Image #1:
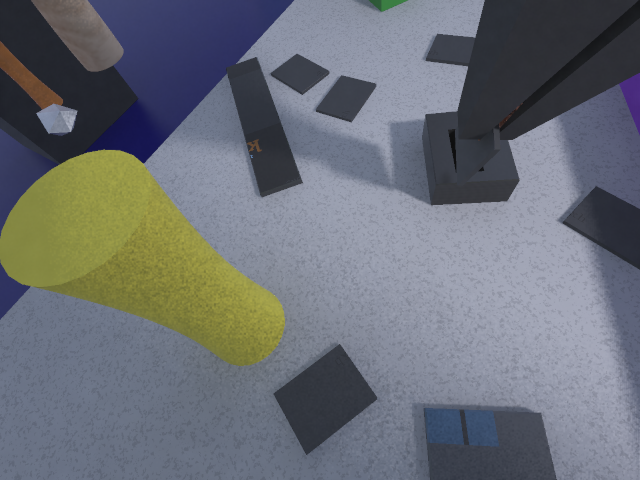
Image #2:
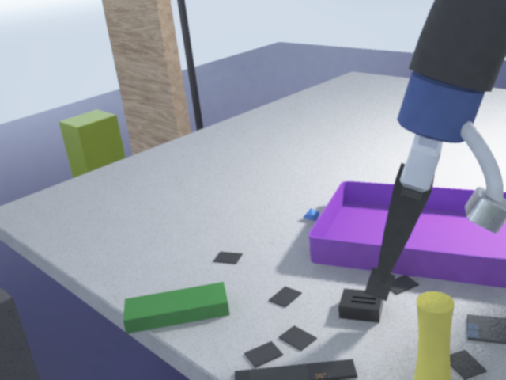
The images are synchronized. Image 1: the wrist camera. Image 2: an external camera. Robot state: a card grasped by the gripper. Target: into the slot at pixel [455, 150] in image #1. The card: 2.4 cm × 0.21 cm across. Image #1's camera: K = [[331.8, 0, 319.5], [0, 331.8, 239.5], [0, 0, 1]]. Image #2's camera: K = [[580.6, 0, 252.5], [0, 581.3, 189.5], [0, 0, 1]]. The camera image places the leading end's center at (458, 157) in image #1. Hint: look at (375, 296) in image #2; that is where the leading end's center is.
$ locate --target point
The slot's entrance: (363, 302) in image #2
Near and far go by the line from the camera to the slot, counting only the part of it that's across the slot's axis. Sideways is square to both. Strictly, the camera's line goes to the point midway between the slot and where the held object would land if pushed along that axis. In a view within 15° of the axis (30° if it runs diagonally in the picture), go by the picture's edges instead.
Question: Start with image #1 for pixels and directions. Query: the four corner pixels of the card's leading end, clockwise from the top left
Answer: (454, 130), (459, 130), (462, 185), (457, 185)

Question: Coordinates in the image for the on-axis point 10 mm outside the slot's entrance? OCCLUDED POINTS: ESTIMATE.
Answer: (460, 133)

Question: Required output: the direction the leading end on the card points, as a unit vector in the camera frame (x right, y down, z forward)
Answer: [0.05, 0.19, 0.98]

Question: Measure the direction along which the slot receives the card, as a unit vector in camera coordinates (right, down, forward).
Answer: [0.16, 0.46, 0.88]

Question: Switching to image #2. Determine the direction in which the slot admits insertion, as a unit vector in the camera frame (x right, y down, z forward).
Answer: [0.10, 0.90, 0.41]

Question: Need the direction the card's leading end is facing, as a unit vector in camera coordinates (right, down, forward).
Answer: [-0.20, 0.90, 0.39]

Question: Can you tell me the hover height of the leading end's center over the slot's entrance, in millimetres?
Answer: 10 mm

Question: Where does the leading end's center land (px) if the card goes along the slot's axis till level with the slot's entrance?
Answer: (375, 305)

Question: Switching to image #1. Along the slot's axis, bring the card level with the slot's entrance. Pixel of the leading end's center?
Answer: (453, 174)

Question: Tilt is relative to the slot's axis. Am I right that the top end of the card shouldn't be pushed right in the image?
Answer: Yes

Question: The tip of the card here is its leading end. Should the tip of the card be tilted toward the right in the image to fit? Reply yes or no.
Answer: yes

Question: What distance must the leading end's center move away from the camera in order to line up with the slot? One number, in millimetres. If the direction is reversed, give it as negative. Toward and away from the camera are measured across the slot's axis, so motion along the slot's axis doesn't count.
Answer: 13

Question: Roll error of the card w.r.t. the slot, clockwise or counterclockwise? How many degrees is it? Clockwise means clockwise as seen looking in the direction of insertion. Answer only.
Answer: clockwise, 2 deg

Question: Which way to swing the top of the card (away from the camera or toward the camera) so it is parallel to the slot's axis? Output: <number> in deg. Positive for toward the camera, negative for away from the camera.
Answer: -13

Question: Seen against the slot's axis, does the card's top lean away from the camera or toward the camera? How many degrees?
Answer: toward, 13 deg

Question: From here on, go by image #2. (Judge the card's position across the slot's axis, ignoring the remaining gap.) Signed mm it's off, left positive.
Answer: -13 mm

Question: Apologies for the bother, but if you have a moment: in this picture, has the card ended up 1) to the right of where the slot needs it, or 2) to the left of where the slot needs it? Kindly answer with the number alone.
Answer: 1

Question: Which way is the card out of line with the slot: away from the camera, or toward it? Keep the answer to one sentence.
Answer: It is out of line toward the camera.

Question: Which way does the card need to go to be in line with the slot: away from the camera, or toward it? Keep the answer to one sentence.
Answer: It needs to go away from the camera.

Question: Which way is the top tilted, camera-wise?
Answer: Away from the camera.

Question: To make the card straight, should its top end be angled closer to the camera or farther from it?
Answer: It should be angled closer to the camera.
